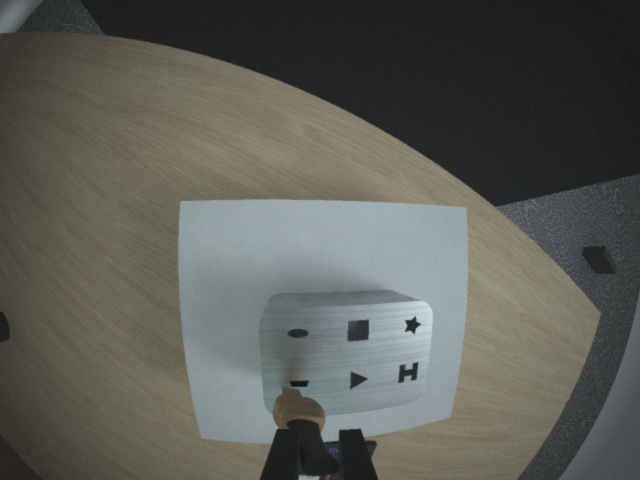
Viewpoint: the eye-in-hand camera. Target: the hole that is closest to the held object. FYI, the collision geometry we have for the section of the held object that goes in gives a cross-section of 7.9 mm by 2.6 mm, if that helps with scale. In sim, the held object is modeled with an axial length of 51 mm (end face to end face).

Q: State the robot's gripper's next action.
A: Tilt the held object's tail end 8.7° left and 3.5° farther from the camera, pivoting on its leading end. Roll it 17.5° counterclockwise, as seen from its tail end. Move the held object 4 mm right and 1 mm closer to the camera. Then slide it straight in.
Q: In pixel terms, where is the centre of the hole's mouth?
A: [299, 383]
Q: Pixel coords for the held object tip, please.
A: [289, 390]
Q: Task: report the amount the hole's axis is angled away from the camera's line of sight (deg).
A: 29.1°
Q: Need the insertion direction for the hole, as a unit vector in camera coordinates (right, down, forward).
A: [-0.12, 0.05, 0.99]
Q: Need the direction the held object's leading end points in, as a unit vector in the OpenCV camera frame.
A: [-0.26, 0.11, 0.96]
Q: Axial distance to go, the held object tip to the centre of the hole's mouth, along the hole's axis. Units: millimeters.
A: 3 mm
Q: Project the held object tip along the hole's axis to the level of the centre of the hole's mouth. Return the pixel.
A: [289, 386]
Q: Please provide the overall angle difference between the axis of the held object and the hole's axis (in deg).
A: 9.3°
